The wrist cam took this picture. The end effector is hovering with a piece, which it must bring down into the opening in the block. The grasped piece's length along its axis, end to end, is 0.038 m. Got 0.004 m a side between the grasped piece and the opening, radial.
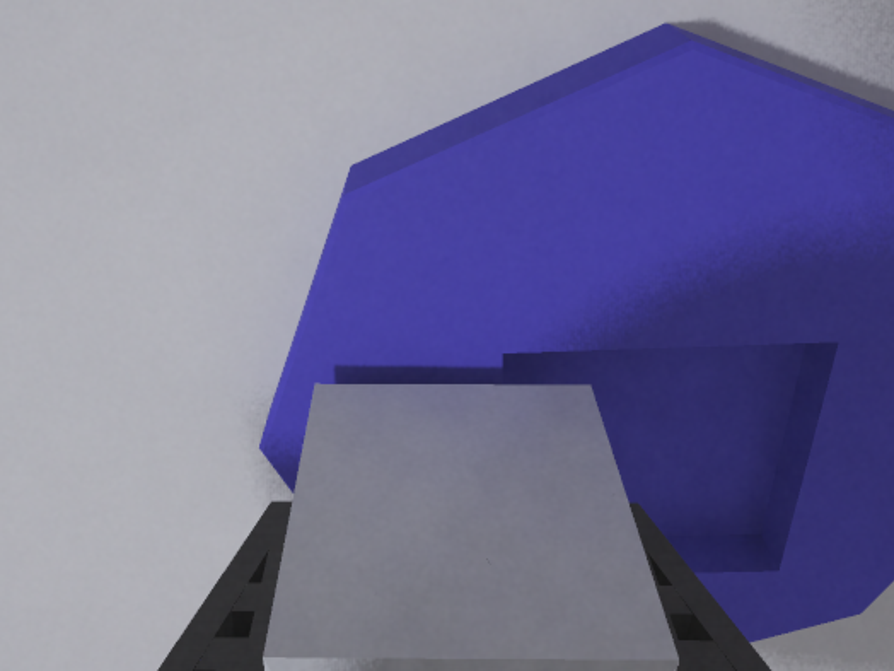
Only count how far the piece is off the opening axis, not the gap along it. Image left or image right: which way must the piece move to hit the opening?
Image right
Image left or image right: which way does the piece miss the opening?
Image left
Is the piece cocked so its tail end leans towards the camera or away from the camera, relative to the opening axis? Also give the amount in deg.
away, 1 degree
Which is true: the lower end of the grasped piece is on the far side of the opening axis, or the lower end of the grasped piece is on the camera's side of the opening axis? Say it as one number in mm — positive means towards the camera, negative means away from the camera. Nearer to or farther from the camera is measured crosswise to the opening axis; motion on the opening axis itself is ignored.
7.5
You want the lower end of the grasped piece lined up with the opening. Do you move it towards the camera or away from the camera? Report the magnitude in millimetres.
away, 7.5 mm
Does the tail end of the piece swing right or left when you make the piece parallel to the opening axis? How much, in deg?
left, 1 degree
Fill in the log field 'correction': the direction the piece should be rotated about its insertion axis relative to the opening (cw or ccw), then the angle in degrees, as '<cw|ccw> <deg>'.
ccw 3
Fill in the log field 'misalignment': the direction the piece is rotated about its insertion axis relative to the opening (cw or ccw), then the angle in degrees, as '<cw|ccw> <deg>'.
cw 3
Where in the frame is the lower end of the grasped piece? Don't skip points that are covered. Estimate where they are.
(448, 480)
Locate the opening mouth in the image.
(652, 471)
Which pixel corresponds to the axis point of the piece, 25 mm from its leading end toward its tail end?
(457, 650)
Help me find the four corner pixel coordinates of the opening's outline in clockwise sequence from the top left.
(502, 353), (838, 342), (779, 571), (501, 577)
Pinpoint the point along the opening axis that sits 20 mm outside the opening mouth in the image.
(697, 593)
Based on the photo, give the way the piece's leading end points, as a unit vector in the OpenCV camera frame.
[0.00, -0.48, 0.87]
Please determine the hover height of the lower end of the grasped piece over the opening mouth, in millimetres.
3.1 mm
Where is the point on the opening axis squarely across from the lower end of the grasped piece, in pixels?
(658, 487)
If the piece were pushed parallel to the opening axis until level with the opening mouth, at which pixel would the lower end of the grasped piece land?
(448, 464)
